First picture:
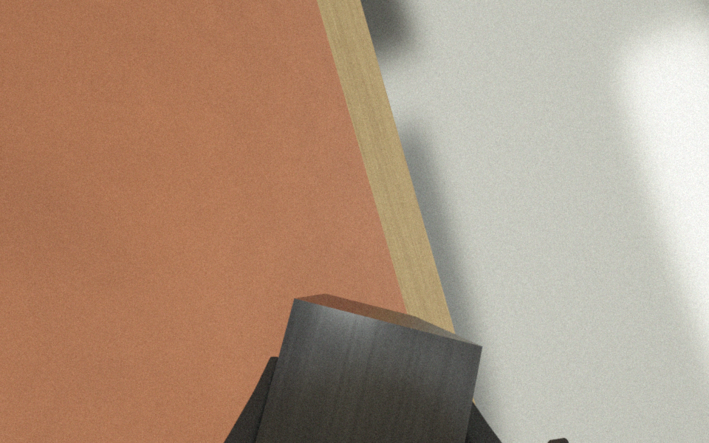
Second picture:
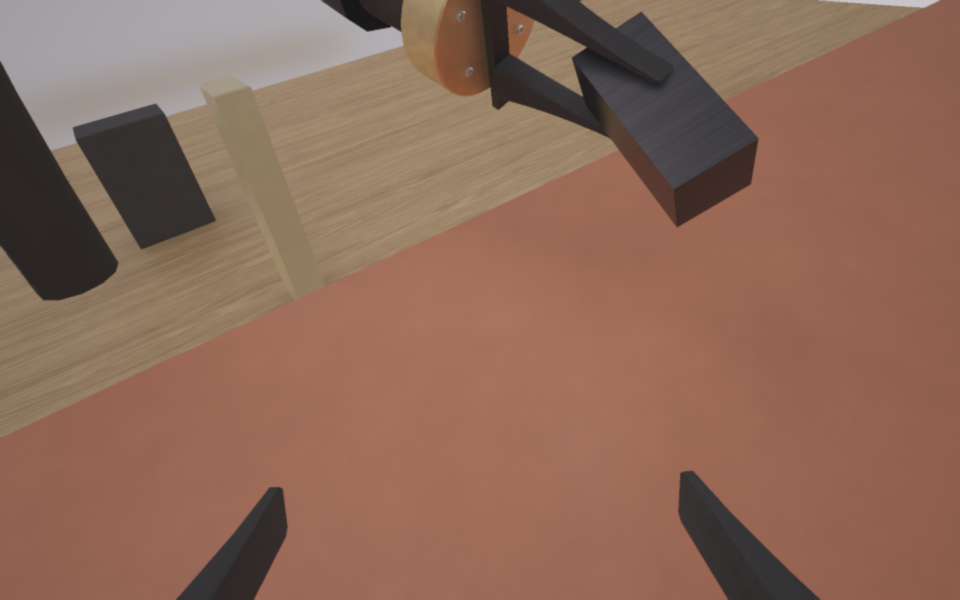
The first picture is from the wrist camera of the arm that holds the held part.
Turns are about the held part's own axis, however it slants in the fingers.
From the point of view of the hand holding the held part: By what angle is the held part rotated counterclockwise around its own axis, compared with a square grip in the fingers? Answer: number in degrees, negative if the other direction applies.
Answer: -16

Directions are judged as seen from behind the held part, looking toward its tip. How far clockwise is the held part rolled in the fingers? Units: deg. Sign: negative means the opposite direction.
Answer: 16
